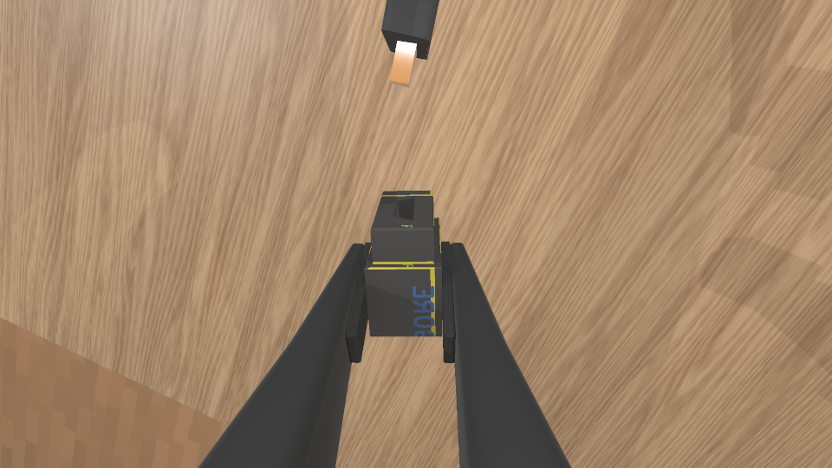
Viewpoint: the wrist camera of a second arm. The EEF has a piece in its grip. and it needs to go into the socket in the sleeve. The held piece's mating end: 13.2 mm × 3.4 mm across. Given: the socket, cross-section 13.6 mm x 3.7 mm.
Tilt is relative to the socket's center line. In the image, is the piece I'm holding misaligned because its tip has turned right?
No
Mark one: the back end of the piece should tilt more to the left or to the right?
left
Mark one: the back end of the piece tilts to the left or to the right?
right
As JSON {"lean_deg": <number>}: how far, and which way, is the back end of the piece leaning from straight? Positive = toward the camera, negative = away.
{"lean_deg": -8}
